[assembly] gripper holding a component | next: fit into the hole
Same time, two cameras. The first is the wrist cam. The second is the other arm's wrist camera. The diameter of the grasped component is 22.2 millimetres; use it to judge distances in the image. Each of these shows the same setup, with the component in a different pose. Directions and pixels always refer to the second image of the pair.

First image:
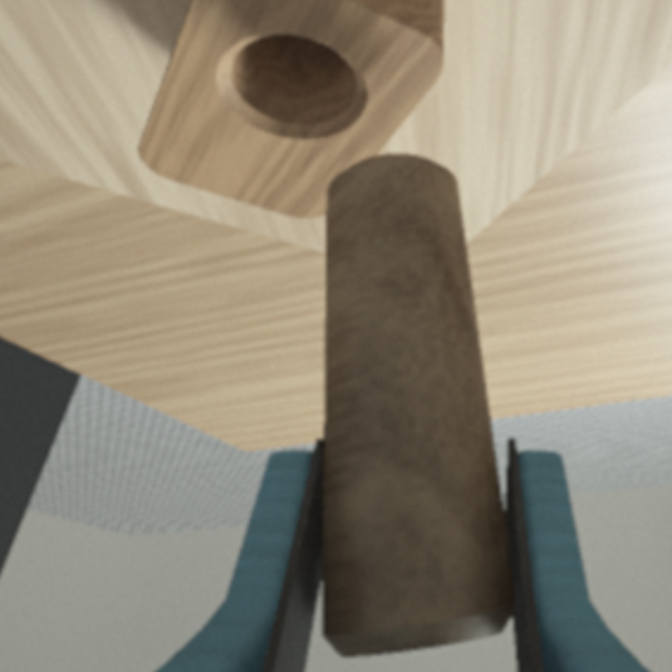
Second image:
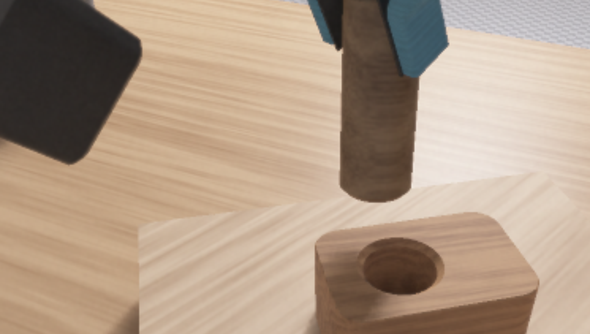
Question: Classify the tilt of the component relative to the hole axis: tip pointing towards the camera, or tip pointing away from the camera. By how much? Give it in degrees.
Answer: Towards, 9°

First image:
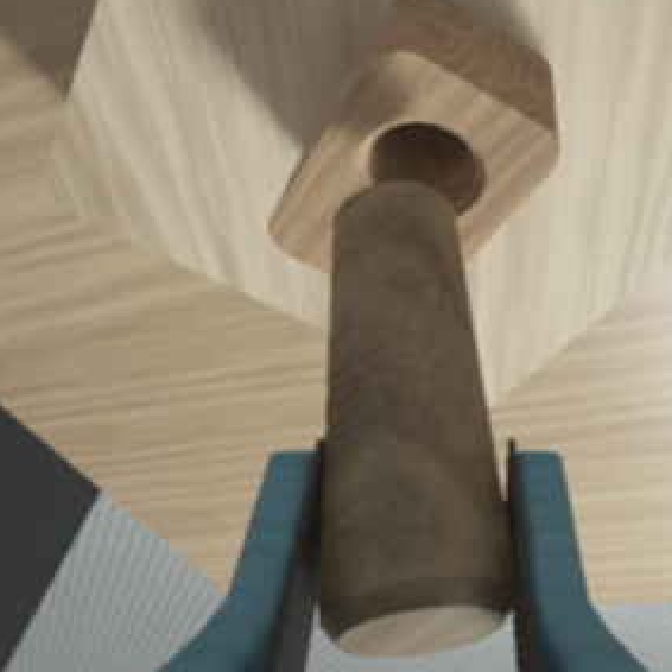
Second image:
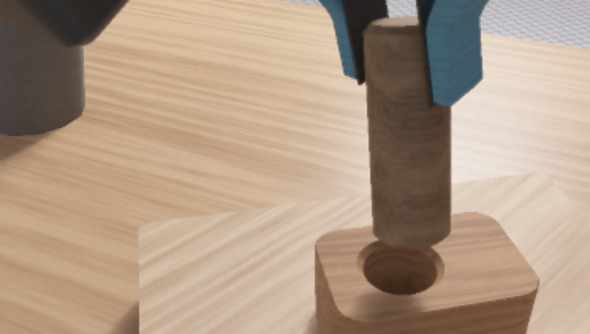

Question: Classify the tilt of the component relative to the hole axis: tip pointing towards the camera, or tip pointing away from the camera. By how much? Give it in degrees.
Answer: Towards, 12°

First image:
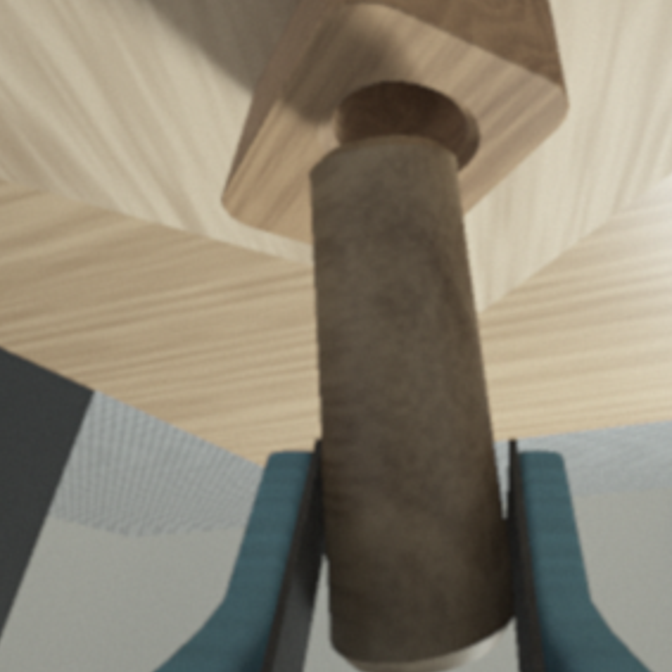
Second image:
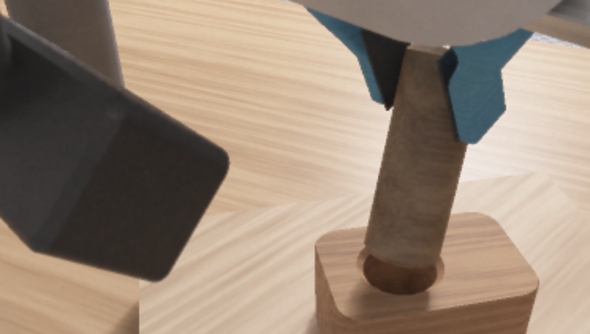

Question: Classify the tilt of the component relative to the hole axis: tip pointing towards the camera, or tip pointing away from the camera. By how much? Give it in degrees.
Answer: Towards, 22°
